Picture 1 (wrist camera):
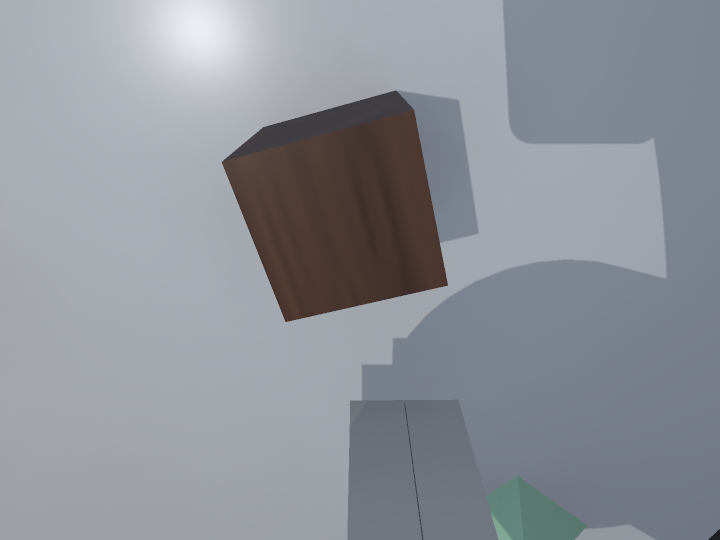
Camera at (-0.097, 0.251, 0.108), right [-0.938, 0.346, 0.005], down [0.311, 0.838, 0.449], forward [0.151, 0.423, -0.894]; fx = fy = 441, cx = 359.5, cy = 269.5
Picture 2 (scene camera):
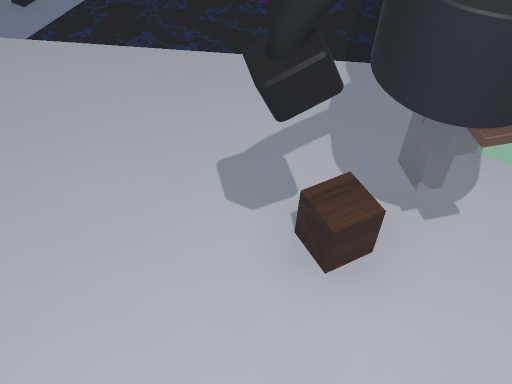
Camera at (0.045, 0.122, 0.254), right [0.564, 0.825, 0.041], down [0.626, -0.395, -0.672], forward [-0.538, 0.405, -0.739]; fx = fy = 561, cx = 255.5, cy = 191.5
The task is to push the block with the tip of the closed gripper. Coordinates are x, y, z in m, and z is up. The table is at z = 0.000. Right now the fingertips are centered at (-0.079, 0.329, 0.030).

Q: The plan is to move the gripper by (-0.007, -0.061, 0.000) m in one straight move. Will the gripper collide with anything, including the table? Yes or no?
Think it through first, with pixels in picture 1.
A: Path of the gripper's tip: (402, 418) to (336, 171)
Height above the table: 0.030 m to 0.030 m
After 0.027 m, a finger hits the block at (316, 314).
Answer: Yes

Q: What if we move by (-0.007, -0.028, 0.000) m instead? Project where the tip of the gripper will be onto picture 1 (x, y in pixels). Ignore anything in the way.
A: (394, 315)

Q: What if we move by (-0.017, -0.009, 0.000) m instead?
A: (463, 370)

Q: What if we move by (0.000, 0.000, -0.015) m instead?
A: (397, 376)

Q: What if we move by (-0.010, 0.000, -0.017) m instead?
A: (432, 361)
